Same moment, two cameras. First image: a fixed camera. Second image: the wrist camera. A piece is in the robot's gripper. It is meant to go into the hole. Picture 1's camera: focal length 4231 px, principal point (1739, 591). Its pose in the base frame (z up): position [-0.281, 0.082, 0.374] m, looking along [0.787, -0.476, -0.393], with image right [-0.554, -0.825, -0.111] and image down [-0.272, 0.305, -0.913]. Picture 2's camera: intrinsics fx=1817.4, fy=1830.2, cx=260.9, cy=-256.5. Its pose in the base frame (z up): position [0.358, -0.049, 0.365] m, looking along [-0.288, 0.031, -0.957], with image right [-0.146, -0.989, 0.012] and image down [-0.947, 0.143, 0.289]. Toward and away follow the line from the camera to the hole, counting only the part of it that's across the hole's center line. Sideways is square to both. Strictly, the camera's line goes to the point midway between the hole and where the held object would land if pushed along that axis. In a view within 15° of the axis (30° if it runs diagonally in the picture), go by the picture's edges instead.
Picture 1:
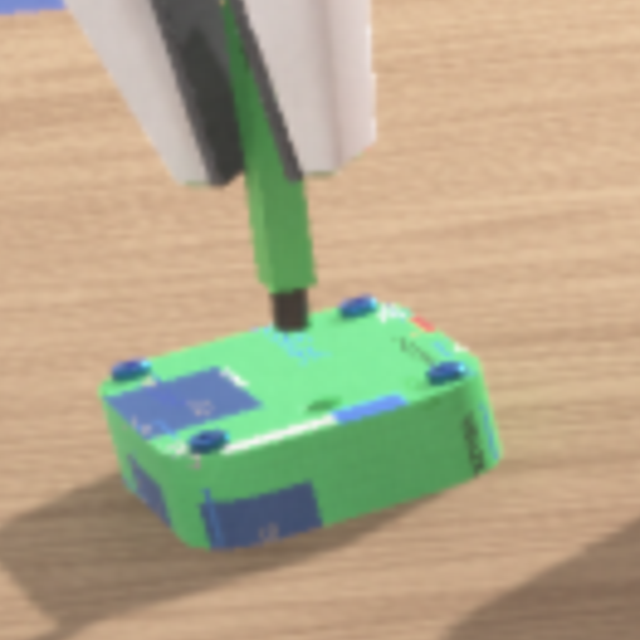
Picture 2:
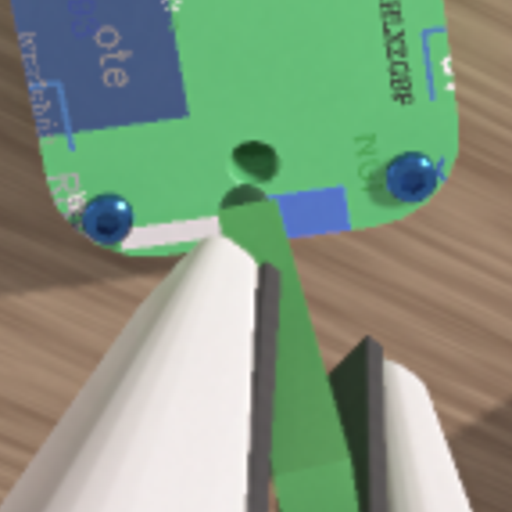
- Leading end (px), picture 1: (293, 328)
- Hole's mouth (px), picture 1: (322, 405)
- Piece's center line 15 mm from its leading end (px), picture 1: (278, 216)
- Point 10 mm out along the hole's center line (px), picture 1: (303, 334)
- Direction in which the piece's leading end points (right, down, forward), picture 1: [0.01, 0.95, 0.33]
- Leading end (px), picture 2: (244, 205)
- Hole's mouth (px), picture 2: (253, 164)
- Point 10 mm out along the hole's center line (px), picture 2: (254, 217)
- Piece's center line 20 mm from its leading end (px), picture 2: (273, 323)
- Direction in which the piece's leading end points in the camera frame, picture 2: [-0.13, -0.26, 0.95]
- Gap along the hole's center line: 10.5 mm
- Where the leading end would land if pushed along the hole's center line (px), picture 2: (243, 150)
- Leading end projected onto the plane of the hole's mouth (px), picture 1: (312, 404)
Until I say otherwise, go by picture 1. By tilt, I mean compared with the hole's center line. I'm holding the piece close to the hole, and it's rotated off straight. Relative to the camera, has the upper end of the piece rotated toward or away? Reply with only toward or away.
away
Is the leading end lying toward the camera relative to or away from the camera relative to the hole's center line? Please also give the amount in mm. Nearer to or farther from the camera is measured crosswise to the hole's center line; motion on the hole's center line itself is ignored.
1.5 mm away
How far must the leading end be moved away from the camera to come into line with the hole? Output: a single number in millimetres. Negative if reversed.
-1.5
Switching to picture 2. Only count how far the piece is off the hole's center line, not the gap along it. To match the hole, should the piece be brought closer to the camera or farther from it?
Farther
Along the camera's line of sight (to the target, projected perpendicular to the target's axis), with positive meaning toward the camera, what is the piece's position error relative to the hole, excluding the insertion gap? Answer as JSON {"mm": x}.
{"mm": 1.6}
